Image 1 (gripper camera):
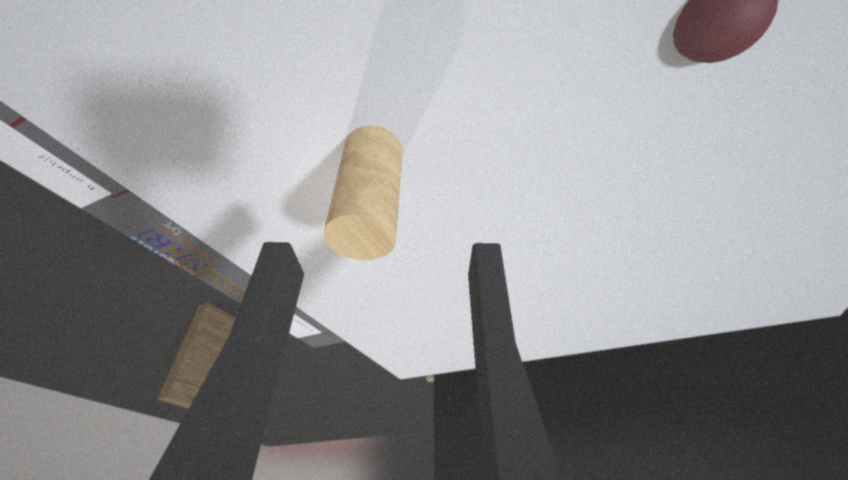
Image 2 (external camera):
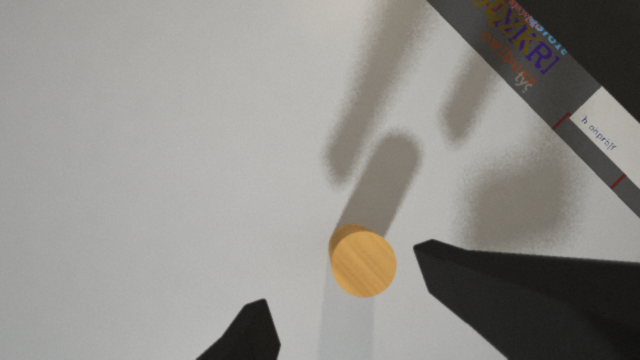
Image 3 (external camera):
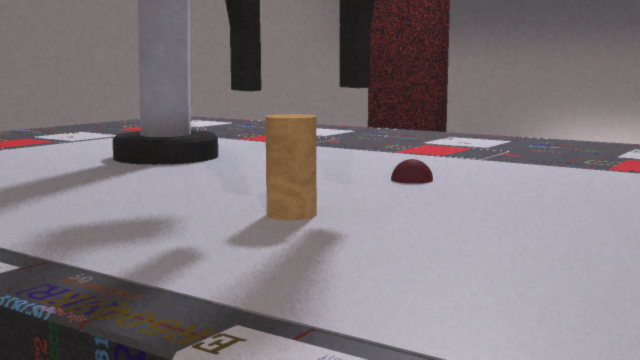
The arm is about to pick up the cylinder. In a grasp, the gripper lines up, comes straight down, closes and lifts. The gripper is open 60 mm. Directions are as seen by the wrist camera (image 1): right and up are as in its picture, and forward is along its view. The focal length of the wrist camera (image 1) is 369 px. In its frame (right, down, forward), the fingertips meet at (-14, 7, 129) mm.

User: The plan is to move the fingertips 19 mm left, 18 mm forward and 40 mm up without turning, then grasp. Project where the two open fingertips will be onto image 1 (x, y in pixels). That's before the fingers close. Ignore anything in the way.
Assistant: (266, 156) and (416, 157)

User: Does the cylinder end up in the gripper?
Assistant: No.

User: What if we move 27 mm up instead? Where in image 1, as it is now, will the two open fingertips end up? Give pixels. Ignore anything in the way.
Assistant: (298, 181) and (469, 182)

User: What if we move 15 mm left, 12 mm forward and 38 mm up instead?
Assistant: (269, 158) and (425, 158)

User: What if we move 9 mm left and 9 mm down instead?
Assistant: (274, 283) and (445, 284)

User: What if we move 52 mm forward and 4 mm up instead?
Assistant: (334, 244) and (456, 244)

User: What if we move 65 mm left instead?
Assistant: (114, 258) and (285, 259)

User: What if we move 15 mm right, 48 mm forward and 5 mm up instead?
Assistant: (362, 244) and (487, 244)

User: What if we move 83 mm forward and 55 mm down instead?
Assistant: (347, 347) and (451, 348)
